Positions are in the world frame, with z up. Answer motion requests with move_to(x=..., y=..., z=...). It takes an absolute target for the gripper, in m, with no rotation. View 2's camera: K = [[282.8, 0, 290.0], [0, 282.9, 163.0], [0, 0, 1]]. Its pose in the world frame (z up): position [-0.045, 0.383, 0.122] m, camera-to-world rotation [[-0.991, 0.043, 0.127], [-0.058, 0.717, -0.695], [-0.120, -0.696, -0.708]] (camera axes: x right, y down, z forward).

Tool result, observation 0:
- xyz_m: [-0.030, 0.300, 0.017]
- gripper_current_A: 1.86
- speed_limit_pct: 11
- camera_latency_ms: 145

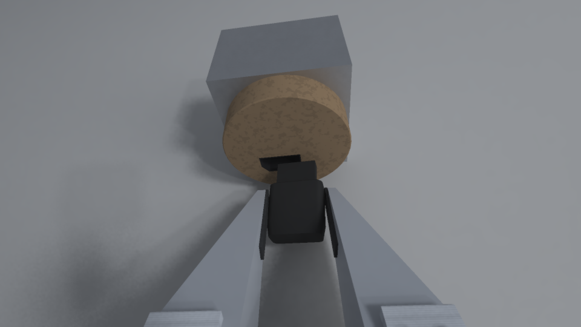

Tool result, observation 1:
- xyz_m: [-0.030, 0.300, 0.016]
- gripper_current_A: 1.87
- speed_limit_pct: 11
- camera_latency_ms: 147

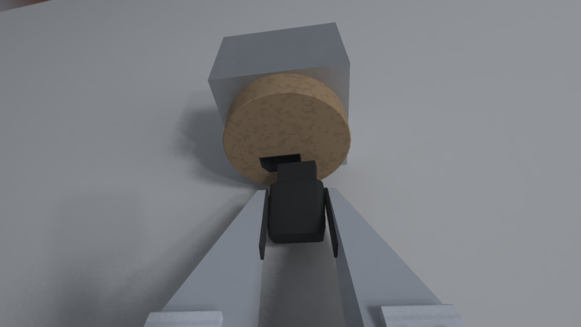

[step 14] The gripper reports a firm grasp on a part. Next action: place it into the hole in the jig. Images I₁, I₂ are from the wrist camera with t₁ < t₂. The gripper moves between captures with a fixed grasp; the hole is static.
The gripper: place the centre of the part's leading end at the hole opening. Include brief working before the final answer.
Now at [-0.030, 0.300, 0.016]
Move by [0.008, -0.001, 0.002]
x: -0.030 + 0.008 = -0.022
y: 0.300 - 0.001 = 0.299
z: 0.016 + 0.002 = 0.018
So: move_to(x=-0.022, y=0.299, z=0.018)
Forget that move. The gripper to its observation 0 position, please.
move_to(x=-0.030, y=0.300, z=0.017)
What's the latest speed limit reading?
11%
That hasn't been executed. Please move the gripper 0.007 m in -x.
move_to(x=-0.037, y=0.300, z=0.016)
